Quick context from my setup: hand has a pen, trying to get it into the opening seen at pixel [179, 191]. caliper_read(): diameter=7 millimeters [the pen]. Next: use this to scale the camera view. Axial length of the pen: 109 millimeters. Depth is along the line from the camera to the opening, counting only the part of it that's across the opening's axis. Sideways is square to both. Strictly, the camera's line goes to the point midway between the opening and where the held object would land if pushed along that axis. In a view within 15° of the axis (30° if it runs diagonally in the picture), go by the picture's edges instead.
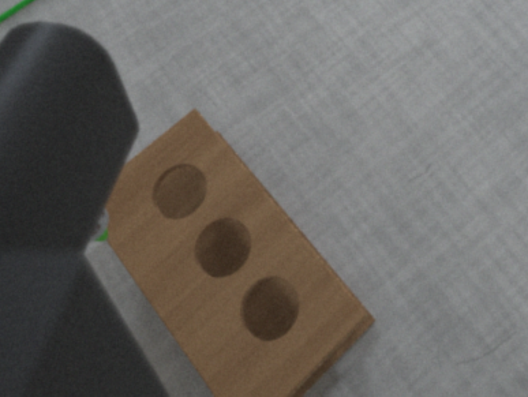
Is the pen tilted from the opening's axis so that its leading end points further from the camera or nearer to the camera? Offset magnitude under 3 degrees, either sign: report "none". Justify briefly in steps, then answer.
If it were straight, the pen would be seen about 26° from end-on
It's seen about 17° from end-on
Its rear end leans 26 - 17 = 9° nearer to the camera, so its leading end points further from the camera
Answer: Further

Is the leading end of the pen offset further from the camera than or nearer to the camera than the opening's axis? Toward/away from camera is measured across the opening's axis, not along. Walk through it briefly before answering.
Leading end at (106, 239), opening at (179, 191)
Gap along the axis ≈ 37.1 mm
Pushed straight in, it lands at (174, 263)
Its miss has a component of 31.9 px nearer to the camera
Scale that way ≈ 3.83 px/mm
Offset = 31.9 / 3.83 = 8.3 mm
Answer: Nearer

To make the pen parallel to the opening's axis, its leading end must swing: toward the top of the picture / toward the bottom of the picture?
Up

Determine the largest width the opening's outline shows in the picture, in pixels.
60

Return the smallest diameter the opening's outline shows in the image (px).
50

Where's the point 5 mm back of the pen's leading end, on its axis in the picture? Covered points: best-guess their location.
(100, 234)

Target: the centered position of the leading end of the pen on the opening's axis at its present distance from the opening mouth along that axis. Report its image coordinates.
(117, 151)
